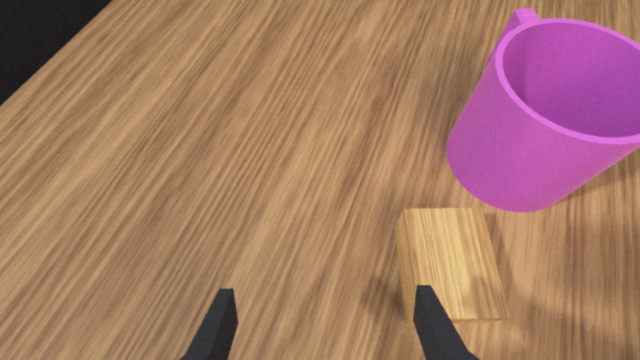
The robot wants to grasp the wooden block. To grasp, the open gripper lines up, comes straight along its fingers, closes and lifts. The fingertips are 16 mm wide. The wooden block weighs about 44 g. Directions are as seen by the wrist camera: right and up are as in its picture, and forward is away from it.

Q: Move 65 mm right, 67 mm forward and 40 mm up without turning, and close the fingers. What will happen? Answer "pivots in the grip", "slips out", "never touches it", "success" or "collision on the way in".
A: never touches it

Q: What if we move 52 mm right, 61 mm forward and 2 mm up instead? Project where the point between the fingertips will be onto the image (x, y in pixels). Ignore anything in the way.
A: (421, 257)

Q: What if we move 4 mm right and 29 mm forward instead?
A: (332, 279)

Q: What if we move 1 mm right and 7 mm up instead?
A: (326, 284)

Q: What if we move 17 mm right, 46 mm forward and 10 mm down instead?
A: (358, 290)
